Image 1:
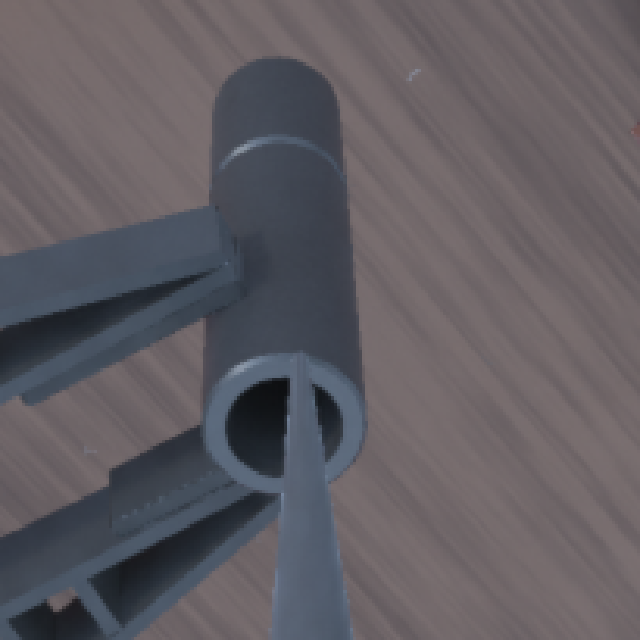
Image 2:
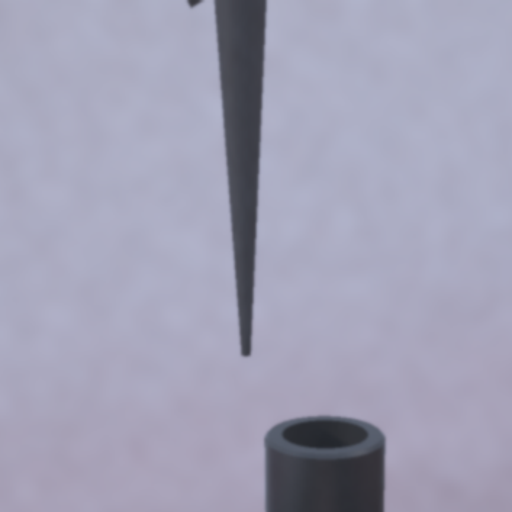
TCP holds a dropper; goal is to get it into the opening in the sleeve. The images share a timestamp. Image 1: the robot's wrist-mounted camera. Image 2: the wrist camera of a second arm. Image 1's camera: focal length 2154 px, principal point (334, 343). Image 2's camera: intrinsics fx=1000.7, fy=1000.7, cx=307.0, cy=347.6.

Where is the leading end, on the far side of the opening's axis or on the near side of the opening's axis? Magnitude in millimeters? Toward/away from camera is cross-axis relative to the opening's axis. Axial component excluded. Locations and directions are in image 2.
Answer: 6.2 mm to the far side
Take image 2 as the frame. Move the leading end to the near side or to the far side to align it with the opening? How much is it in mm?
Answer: 6.2 mm to the near side
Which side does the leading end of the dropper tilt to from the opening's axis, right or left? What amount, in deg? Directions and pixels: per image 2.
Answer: 0 degrees
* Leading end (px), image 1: (300, 358)
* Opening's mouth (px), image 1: (284, 428)
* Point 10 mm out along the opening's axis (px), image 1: (286, 497)
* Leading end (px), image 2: (246, 355)
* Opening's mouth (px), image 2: (325, 433)
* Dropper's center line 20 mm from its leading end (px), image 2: (243, 178)
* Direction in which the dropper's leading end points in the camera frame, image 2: [0.00, 0.97, 0.25]
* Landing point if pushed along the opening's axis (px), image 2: (247, 416)
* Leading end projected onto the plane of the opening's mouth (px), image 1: (298, 310)
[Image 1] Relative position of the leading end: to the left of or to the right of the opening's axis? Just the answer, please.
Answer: Right
